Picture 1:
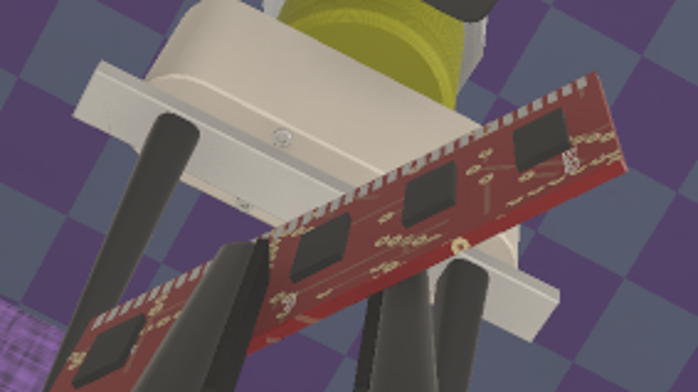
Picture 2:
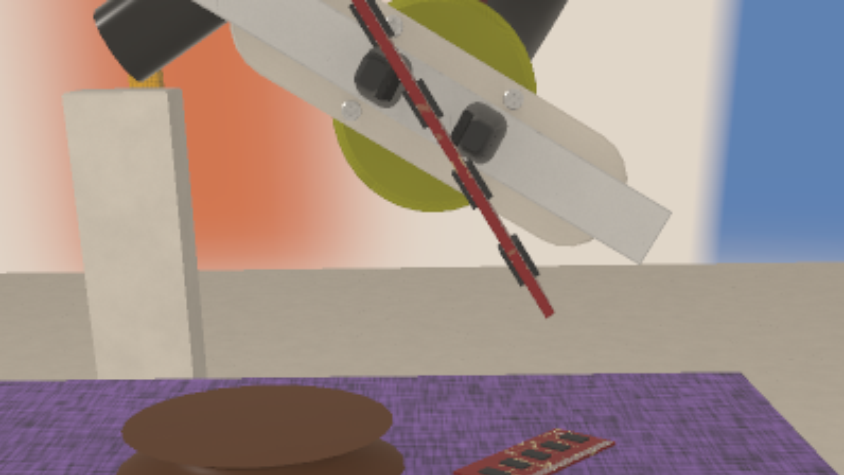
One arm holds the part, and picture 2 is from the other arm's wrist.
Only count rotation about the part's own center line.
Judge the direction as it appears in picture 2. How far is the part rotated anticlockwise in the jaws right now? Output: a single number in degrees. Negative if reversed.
-28

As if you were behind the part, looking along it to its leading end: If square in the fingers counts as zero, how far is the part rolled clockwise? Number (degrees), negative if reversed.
-28

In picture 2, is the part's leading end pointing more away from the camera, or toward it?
toward

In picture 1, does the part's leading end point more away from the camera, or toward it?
away
